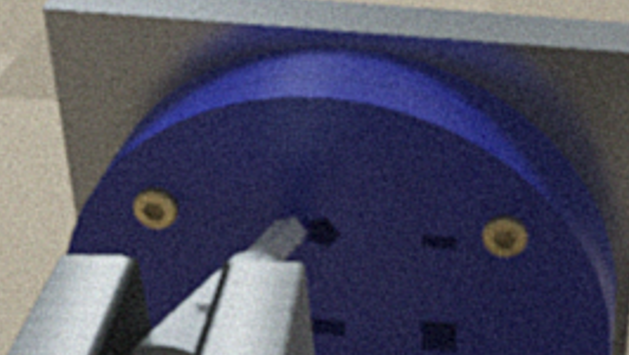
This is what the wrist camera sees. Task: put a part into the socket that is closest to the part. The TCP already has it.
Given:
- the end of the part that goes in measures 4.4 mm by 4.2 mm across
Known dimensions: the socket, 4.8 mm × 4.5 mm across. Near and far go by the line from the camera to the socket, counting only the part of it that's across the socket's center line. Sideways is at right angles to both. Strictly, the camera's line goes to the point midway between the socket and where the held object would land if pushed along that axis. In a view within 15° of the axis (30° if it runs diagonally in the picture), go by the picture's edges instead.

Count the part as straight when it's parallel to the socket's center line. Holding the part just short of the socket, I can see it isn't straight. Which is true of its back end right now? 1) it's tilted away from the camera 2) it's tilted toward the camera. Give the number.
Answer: 2
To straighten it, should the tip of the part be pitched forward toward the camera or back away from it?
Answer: The tip should be pitched forward toward the camera.
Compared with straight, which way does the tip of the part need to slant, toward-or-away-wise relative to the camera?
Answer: Toward the camera
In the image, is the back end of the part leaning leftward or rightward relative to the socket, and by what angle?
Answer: Leftward, 10°
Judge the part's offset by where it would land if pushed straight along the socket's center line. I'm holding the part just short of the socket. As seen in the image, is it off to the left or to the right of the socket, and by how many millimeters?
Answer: To the left, 4 mm
